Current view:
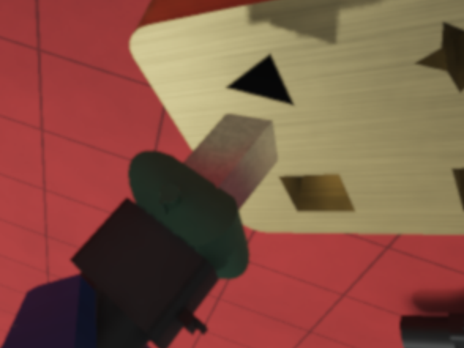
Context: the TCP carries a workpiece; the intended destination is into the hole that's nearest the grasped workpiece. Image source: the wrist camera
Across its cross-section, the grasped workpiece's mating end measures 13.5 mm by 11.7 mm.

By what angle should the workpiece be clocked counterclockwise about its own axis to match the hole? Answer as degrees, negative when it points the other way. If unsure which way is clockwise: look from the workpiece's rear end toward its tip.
+18
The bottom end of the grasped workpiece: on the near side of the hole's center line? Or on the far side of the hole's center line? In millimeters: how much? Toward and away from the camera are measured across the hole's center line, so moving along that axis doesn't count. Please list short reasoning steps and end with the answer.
Tip at [259, 130], hole at [262, 82]
Gap along the axis ≈ 17.5 mm
Pushed straight in, it lands at [273, 67]
Its miss has a component of 17.3 px to the near side
Scale that way ≈ 3.27 px/mm
Offset = 17.3 / 3.27 = 5.3 mm
Answer: 5.3 mm to the near side
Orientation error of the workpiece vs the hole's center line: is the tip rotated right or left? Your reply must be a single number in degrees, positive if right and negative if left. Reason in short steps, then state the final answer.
Tip at [259, 130]
30 mm back along its center line: [153, 257]
If it were straight, that would be at [225, 282]
The difference has a component of 77.6 px left
At about 6.35 px/mm, that's 77.6 / 6.35 = 12.2 mm
Its rear end leans asin(12.2 / 30) = 24° that way, so its tip points right
Answer: +24
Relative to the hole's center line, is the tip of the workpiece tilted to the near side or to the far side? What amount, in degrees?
14° to the near side
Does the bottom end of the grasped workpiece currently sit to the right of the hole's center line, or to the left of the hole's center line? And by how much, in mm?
1.5 mm right
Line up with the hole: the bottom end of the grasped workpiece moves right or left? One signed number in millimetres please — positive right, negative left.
-1.5
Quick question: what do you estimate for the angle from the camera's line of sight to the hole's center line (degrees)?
46
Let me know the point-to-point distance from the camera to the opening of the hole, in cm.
12.3 cm
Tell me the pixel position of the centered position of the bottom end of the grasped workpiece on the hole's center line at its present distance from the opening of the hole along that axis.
[247, 145]
